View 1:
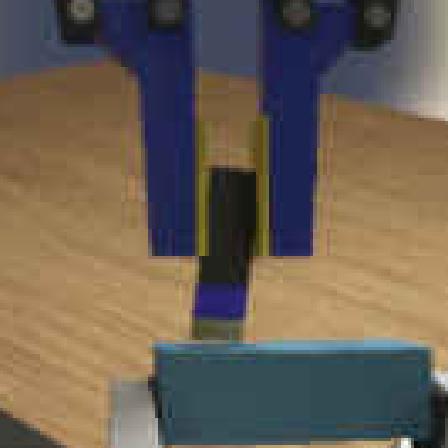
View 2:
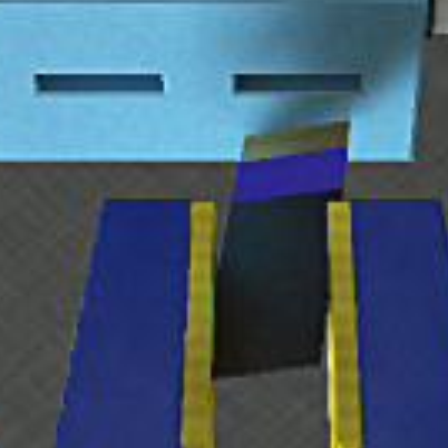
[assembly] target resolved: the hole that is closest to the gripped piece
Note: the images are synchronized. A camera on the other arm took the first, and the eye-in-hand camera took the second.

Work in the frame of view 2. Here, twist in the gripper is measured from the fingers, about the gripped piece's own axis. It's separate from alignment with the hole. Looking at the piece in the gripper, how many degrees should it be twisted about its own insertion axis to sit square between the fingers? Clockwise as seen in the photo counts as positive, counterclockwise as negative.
15°
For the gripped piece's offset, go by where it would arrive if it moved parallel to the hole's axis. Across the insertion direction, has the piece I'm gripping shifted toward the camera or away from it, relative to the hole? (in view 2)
It has shifted away from the camera.
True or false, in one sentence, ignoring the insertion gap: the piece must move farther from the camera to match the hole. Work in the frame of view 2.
False, it must not move farther from the camera.
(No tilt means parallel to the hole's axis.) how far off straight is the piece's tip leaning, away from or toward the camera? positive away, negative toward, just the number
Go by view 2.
+5°
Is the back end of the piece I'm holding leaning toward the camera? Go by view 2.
Yes.
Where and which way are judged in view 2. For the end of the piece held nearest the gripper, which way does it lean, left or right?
left
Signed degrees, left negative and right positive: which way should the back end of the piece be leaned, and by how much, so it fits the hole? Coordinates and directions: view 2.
+6°
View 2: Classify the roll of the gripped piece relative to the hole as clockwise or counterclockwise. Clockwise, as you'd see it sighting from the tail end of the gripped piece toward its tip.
counterclockwise
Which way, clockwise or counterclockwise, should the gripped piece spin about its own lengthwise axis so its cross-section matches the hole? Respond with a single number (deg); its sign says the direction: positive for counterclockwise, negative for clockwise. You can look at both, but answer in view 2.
-16
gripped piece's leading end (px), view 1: (215, 340)
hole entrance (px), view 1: (219, 346)
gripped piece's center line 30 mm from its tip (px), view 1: (235, 175)
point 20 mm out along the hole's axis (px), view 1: (219, 232)
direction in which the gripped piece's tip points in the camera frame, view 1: [-0.11, 0.99, 0.06]
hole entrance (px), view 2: (298, 84)
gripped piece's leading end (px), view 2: (297, 130)
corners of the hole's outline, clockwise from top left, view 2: (235, 76), (361, 76), (360, 92), (236, 92)
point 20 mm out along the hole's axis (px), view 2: (301, 244)
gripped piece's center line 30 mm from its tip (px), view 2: (260, 361)
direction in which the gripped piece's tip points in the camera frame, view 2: [0.11, -0.65, 0.75]
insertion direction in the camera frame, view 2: [0.00, -0.72, 0.69]
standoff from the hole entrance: 0.6 mm
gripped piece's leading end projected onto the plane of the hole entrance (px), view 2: (297, 126)
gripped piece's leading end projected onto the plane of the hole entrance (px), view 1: (215, 343)
